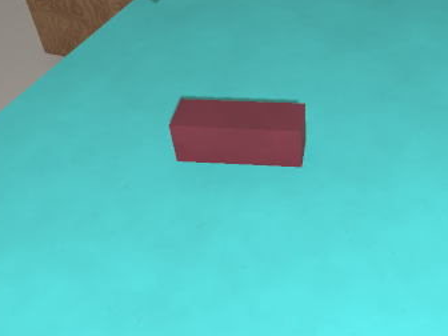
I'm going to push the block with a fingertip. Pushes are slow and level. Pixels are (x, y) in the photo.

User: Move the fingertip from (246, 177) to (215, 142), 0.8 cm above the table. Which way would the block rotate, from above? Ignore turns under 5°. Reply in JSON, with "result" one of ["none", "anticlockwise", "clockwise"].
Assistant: {"result": "clockwise"}
